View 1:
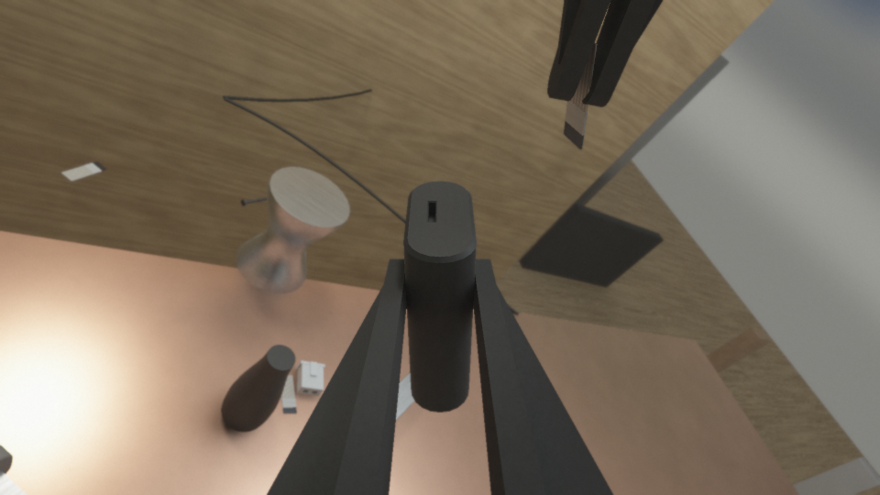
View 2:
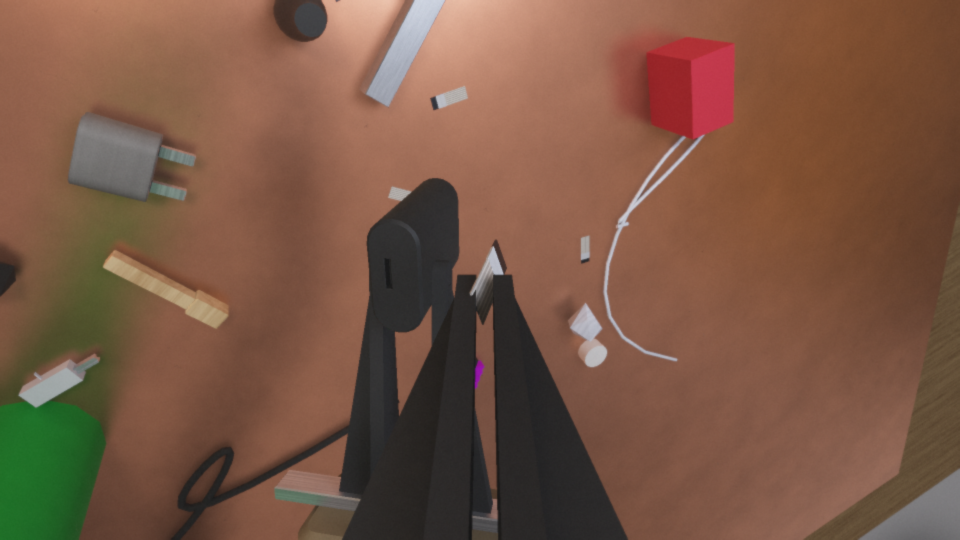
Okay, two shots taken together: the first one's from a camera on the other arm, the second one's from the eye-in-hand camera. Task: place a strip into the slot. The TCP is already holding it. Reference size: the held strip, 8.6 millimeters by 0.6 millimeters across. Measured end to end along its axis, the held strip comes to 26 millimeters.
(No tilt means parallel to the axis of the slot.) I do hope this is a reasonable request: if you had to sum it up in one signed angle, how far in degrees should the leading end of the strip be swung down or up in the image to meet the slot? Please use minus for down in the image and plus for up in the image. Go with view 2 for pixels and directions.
-7°

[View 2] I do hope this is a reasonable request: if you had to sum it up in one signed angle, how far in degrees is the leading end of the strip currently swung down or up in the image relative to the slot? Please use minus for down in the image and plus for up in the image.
+7°

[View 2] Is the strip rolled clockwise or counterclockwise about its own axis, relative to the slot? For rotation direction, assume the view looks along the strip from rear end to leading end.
Counterclockwise

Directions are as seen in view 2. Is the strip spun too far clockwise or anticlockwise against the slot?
anticlockwise

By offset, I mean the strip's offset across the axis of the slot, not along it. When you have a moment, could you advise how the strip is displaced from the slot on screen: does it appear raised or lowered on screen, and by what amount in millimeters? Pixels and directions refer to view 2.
Raised, 14 mm

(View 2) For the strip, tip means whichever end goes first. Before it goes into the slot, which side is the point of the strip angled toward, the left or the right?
It's angled toward the right.

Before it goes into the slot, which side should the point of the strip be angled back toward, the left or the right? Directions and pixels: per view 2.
It should be angled back toward the left.

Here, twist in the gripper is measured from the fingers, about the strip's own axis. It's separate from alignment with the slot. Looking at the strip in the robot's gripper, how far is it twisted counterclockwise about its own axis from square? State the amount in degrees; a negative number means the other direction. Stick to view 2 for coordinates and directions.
19

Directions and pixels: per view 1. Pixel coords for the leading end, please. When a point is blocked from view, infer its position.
[572, 141]

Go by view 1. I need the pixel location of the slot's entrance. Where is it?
[431, 211]

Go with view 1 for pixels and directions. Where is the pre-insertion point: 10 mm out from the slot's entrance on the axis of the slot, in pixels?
[431, 174]

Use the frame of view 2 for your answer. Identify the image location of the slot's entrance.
[388, 274]

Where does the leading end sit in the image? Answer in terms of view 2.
[501, 253]

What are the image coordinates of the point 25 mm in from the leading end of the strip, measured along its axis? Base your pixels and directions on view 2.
[477, 306]

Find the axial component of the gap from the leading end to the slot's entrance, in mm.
12 mm

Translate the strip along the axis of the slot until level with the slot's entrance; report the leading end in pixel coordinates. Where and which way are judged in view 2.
[507, 237]

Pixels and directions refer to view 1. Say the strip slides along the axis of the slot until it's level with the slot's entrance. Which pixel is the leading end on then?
[565, 184]

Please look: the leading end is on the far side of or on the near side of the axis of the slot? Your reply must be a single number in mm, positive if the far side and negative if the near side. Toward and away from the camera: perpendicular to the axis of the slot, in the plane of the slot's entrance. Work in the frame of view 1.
19

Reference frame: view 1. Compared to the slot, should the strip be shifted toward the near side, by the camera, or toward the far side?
Toward the near side, 19 mm.

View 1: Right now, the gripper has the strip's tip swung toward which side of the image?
Right

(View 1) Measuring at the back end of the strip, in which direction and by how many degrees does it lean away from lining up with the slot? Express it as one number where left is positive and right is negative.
+2°
